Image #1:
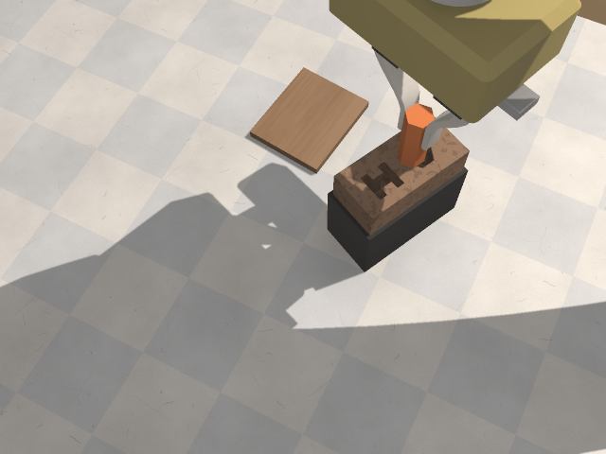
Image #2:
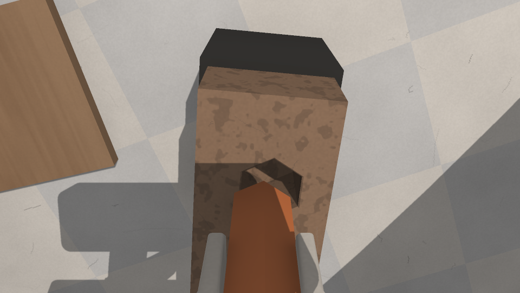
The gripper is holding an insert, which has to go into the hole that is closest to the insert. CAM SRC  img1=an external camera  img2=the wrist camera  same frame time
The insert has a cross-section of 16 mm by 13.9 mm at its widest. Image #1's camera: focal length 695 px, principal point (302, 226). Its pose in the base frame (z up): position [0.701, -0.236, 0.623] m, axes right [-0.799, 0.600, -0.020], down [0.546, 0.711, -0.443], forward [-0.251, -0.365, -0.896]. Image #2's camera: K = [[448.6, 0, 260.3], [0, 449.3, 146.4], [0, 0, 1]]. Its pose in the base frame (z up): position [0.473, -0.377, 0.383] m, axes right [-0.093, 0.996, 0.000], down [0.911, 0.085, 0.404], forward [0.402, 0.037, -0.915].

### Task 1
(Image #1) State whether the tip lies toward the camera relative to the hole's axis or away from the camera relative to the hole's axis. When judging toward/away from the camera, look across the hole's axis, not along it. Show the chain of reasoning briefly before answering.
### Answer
Image #1: tip at (410, 156), hole at (419, 155)
Image #2: tip at (260, 208), hole at (270, 190)
Let g be the gap along the axis, d the offset away from image #1's camera, and s the offset to the right in image #1
s ≈ -4.6 mm
In image #1 it looks -1.8 mm out along the axis: 0.55 g + 0.84 d + 0.01 s = -1.8
In image #2 it looks 4.6 mm out along the axis: 0.49 g - 0.75 d - 0.44 s = 4.6
Solving: g = 1.0 mm, d = -2.8 mm
Answer: toward
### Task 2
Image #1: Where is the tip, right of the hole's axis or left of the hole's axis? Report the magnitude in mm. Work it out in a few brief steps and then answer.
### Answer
Tip at (410, 156), hole at (419, 155)
Gap along the axis ≈ 1.1 mm
Pushed straight in, it lands at (410, 157)
Its miss has a component of 8.1 px left
Scale that way ≈ 1.78 px/mm
Offset = 8.1 / 1.78 = 4.6 mm
Answer: left, 4.6 mm
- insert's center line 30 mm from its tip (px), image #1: (417, 126)
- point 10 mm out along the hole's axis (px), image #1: (421, 145)
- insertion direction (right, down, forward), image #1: [0.02, 0.44, 0.90]
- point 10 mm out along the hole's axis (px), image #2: (271, 211)
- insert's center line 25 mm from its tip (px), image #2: (260, 275)
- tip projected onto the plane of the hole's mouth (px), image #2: (260, 206)
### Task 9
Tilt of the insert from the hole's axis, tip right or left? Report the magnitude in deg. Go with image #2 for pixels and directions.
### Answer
0°
